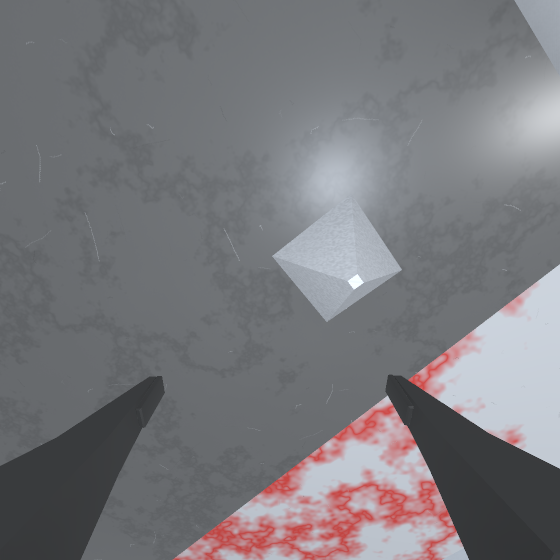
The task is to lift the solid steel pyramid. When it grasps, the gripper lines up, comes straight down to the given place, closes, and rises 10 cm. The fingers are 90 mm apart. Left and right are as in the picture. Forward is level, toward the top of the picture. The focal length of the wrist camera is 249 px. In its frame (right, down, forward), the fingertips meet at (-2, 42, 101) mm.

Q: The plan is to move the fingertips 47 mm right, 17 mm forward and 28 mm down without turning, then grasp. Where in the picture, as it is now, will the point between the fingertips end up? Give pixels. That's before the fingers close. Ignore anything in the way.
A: (370, 314)

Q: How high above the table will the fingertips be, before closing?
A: 12 mm

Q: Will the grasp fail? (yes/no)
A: yes
